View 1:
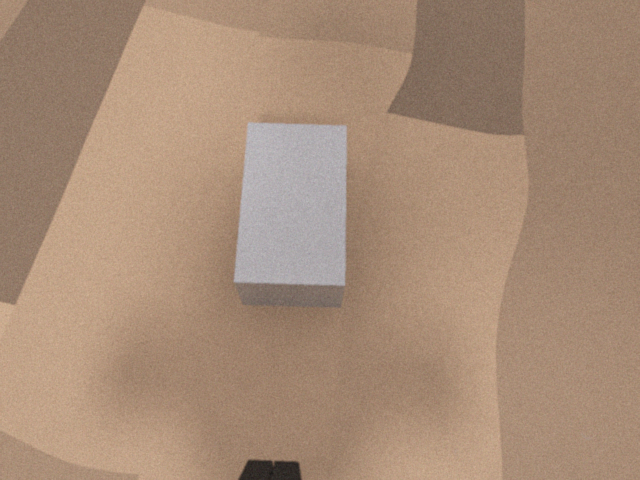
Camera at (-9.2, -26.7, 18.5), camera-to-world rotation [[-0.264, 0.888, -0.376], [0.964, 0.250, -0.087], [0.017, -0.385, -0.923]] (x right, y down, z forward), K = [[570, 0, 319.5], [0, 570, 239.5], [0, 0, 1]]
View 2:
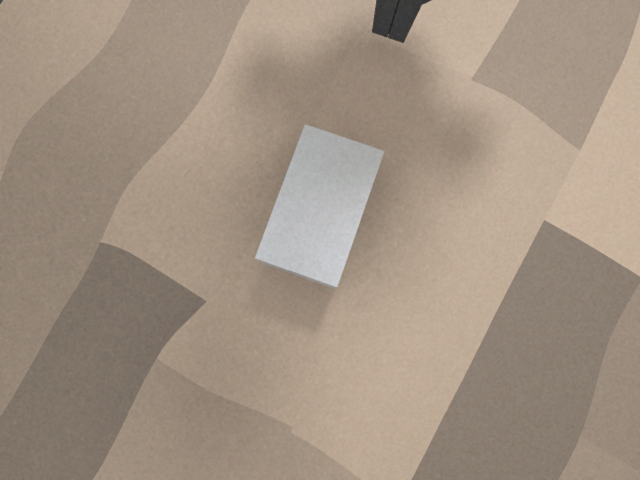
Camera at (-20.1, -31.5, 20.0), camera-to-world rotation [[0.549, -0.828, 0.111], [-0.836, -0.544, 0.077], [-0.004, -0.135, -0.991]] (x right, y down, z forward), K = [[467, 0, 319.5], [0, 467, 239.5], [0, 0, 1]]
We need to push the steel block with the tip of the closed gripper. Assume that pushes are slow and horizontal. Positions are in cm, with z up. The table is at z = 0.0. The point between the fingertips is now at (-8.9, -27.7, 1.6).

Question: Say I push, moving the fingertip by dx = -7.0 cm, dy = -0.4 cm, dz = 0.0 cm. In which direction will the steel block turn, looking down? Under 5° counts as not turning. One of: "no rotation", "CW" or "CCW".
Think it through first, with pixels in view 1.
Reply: The push goes from (272, 479) to (324, 246).
In view 1, it goes mostly up.
The center of mass is at (294, 215). Projected to the push's height, it's at (294, 210).
The push's line passes right of the center of mass.
Pushing up, right of the center of mass, turns it counterclockwise.
Answer: CCW
